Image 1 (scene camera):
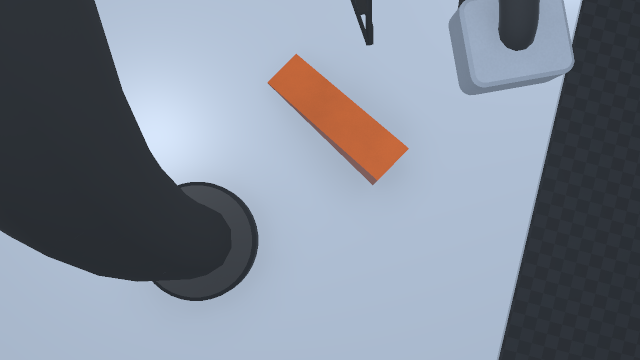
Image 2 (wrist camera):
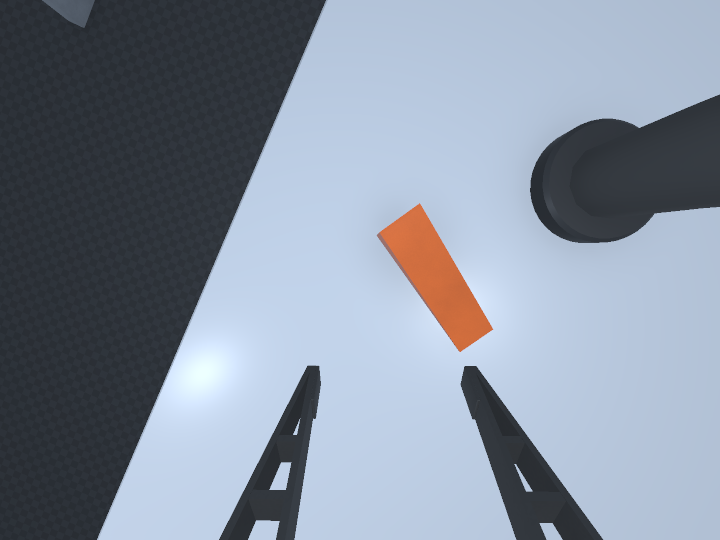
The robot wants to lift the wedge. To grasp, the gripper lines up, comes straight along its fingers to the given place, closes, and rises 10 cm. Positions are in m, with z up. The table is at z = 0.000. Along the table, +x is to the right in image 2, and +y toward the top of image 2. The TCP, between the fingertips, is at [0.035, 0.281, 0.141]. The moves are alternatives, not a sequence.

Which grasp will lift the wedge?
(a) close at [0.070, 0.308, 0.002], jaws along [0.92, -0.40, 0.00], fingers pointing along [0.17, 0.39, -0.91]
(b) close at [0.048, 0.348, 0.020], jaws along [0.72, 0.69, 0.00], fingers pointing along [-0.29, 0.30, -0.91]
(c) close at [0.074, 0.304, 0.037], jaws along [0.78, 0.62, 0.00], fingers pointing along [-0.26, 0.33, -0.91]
(b)

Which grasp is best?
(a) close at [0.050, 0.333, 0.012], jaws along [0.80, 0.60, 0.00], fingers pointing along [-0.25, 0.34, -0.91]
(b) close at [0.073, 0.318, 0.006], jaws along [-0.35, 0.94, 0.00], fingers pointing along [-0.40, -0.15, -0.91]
(a)

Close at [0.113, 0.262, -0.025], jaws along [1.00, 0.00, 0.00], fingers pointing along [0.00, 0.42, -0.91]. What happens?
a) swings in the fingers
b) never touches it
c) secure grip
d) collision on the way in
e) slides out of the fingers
d

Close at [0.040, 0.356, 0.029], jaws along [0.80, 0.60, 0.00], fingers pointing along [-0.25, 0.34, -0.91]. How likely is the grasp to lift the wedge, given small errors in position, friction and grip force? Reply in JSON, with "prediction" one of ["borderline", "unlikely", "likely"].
{"prediction": "borderline"}

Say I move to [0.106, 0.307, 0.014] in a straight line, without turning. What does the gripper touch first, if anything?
The wedge
